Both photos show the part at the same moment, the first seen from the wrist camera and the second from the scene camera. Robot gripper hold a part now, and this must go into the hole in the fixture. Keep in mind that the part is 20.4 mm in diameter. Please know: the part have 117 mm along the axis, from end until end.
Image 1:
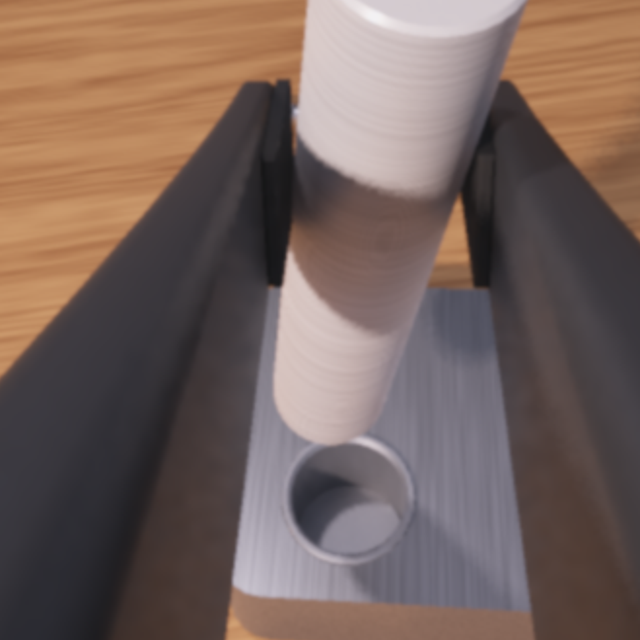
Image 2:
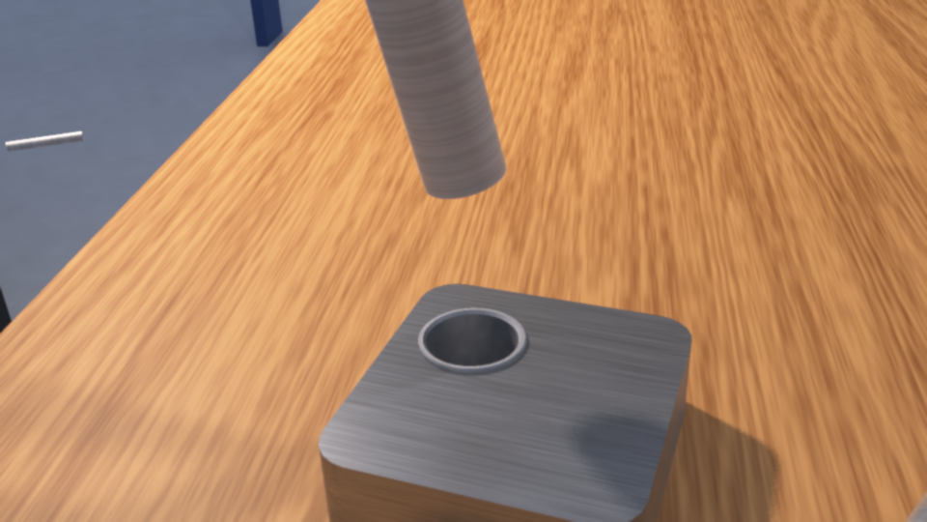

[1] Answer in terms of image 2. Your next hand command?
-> Swing the part's upper end 12° right and 3° away from the camera, pivoting on its bottom. Move the part 2 mm toward the camera. Then slide it straight in.
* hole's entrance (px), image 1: (347, 494)
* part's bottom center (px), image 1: (329, 387)
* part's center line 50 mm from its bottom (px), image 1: (356, 266)
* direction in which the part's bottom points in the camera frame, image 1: [-0.07, 0.59, 0.81]
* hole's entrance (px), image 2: (472, 336)
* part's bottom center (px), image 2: (465, 176)
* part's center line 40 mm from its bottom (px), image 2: (419, 18)
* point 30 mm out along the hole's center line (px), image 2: (468, 235)
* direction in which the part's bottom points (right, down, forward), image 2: [0.25, 0.81, 0.53]
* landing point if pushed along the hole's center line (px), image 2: (470, 331)
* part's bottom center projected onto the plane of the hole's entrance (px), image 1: (337, 498)
